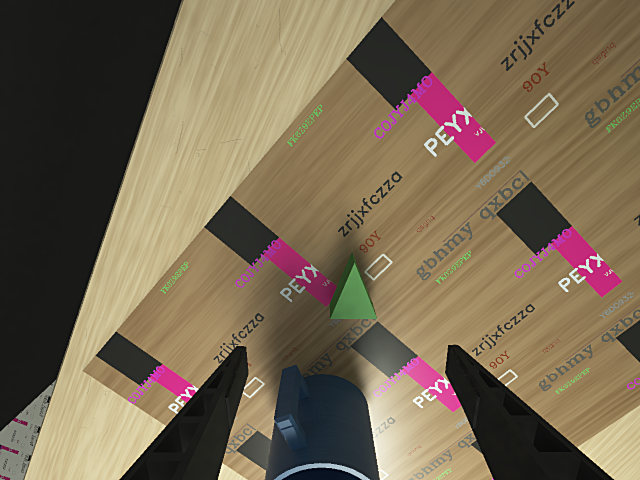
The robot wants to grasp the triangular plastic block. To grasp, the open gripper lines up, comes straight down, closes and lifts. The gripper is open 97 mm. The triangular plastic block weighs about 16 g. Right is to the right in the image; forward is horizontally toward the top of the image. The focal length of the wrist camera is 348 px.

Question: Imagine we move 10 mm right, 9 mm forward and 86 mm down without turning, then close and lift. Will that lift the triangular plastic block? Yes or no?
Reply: Yes

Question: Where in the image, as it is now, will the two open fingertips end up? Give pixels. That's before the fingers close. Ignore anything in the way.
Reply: (285, 275) and (420, 273)

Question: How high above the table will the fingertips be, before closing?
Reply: 18 mm

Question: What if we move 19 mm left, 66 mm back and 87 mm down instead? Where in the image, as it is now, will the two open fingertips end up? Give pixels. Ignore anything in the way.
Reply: (252, 362) and (375, 361)

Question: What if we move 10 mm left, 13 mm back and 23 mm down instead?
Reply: (240, 354) and (412, 353)
